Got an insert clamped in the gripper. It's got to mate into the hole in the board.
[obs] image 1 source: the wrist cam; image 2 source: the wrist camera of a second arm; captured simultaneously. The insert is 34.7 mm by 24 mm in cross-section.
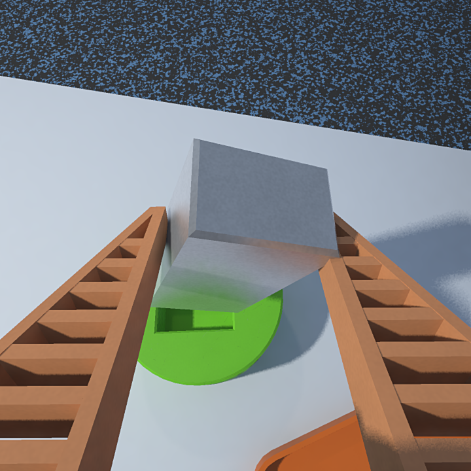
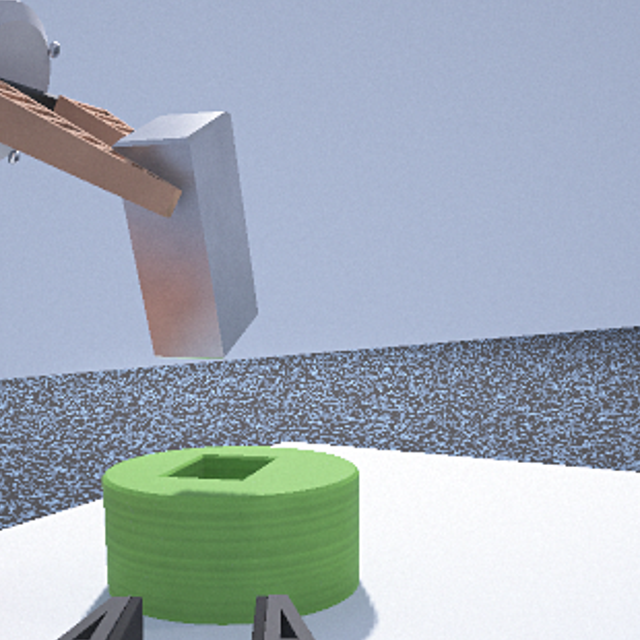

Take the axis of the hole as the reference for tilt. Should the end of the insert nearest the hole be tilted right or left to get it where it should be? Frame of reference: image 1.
right
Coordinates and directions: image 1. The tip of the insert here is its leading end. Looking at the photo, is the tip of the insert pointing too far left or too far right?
It's pointing too far left.
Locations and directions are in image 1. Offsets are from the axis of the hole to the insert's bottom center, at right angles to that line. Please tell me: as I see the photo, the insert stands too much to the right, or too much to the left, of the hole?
Too much to the right
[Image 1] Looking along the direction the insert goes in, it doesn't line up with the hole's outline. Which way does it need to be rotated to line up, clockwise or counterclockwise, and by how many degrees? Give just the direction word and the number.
counterclockwise 2
